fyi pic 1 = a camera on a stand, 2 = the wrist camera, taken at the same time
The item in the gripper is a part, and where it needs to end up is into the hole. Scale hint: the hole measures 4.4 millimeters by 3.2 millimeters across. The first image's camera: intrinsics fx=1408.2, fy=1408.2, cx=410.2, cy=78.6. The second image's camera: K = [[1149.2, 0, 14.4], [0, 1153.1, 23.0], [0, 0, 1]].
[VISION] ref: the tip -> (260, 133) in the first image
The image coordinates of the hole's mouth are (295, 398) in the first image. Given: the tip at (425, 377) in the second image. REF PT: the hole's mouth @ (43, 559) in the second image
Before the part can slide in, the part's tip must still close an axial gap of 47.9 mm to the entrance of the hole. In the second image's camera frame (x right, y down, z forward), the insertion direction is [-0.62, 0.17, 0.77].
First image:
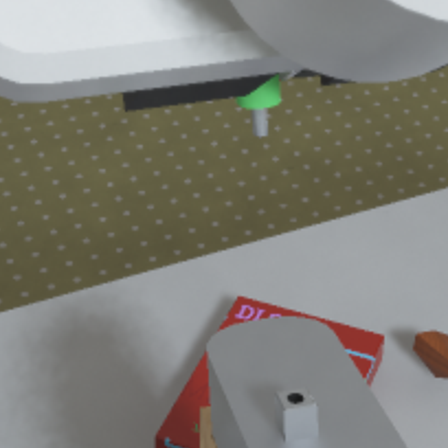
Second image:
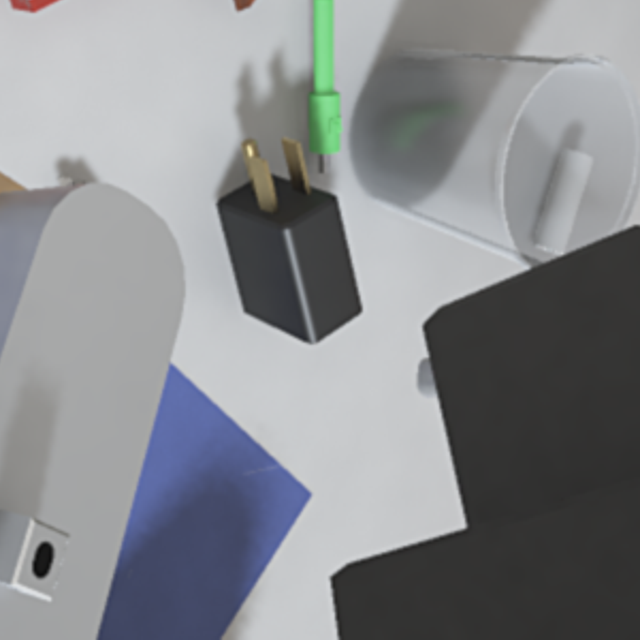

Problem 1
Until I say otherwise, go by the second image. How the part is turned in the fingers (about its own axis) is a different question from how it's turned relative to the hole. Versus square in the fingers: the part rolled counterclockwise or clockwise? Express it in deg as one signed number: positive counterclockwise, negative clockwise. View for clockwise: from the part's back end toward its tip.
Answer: +4.6

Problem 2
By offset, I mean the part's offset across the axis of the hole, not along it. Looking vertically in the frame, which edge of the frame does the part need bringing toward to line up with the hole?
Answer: The bottom edge

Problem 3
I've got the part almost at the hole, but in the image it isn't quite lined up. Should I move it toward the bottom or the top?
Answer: bottom

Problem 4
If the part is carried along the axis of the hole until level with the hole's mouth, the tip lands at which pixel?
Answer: (110, 354)

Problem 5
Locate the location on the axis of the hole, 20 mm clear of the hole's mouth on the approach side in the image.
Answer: (157, 593)

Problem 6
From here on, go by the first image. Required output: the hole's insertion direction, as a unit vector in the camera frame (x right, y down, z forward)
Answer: [0.02, 0.96, 0.28]

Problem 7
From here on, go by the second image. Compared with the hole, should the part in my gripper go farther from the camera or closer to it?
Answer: It should go closer to the camera.

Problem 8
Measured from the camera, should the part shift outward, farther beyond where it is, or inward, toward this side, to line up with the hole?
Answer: Inward

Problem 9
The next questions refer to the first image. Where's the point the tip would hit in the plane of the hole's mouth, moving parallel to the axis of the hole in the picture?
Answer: (270, 339)

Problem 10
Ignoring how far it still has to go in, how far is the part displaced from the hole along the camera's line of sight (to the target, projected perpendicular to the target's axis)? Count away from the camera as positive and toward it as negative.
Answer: +26.5 mm
